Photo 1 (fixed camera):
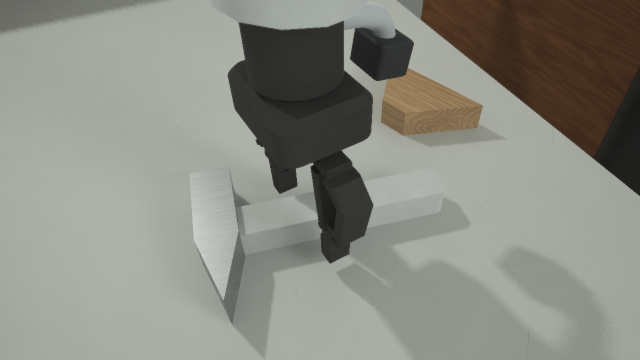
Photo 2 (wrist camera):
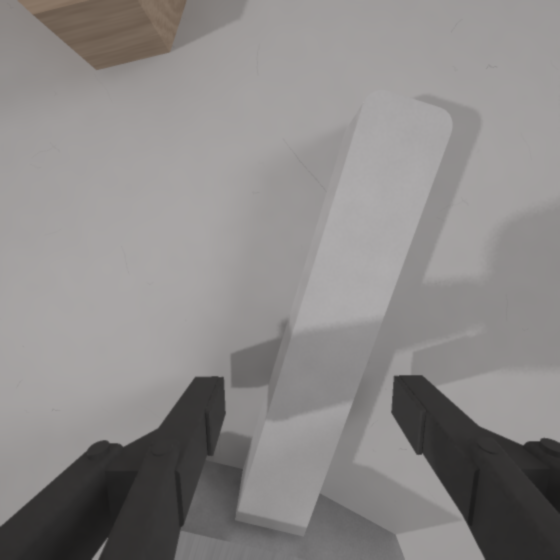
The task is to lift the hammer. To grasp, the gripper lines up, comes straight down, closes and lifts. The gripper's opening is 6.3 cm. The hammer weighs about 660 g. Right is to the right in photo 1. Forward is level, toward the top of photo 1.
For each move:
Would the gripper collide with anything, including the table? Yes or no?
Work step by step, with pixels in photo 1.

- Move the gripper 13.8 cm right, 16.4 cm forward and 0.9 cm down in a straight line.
Path of the gripper's tip: (308, 217) to (453, 90)
Height above the table: 1.2 cm to 0.3 cm
After 2.7 cm, a finger hits the hammer at (364, 209).
Answer: Yes
